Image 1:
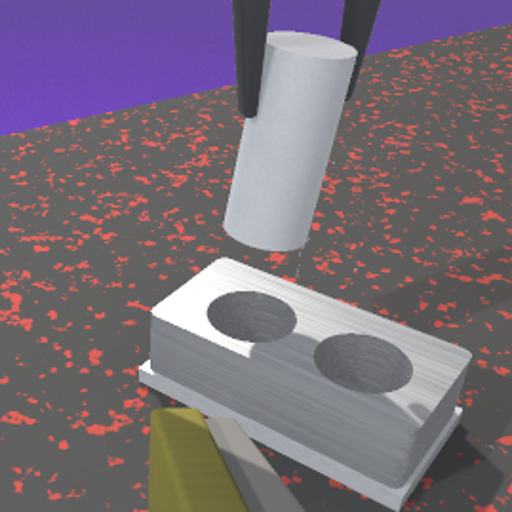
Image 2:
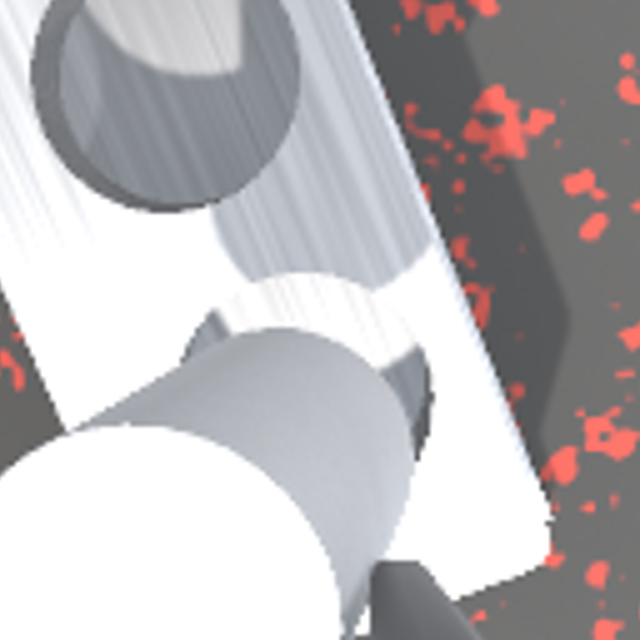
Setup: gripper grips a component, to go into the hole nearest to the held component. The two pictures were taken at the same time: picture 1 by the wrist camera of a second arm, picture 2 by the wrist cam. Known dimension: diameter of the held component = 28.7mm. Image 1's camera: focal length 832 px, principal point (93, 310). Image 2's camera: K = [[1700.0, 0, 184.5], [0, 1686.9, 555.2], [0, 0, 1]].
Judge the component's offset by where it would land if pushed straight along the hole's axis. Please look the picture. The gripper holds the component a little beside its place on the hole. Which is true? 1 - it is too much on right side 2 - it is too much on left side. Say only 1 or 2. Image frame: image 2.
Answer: 2

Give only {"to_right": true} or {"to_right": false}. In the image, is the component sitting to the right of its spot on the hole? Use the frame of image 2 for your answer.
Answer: {"to_right": false}

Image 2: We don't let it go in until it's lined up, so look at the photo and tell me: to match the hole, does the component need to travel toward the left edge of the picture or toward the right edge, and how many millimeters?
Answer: Toward the right edge, 1.7 mm

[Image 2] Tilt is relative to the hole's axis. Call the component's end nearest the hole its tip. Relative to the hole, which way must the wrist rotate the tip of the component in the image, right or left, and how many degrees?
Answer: Left, 7 degrees

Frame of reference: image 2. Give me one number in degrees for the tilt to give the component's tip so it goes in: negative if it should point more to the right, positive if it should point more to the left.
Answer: +7°

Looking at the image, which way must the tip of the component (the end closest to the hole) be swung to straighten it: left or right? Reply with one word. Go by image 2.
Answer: left
